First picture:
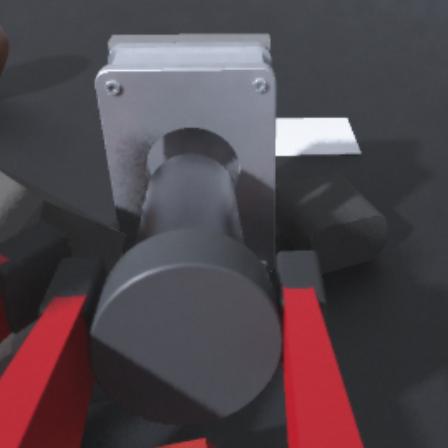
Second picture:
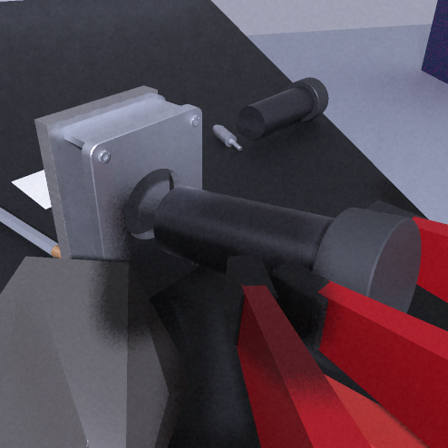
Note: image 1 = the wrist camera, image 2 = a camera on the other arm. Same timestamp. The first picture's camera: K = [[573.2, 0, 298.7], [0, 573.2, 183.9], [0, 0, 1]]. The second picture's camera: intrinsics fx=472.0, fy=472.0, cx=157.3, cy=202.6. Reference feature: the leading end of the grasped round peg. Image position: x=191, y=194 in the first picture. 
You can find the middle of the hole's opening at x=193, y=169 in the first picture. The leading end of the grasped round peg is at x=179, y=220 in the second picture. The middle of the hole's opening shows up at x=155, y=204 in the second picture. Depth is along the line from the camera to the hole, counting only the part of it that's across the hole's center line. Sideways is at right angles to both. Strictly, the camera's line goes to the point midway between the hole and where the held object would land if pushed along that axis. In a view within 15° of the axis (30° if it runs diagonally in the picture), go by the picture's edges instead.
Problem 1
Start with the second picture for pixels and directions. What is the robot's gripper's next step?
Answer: Tilt the grasped round peg's rear end 10° toward the bottom of the picture and 5° to the far side, pivoting on its tip. Then slide it straight in.
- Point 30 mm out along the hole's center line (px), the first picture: x=188, y=216
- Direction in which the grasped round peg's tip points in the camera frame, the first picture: [-0.17, -0.34, 0.93]
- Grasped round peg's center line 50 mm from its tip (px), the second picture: x=285, y=251
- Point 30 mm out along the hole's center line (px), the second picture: x=206, y=233
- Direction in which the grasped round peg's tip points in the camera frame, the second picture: [-0.68, -0.18, 0.71]
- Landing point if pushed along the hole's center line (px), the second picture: x=155, y=207
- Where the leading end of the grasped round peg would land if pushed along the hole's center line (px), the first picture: x=193, y=172
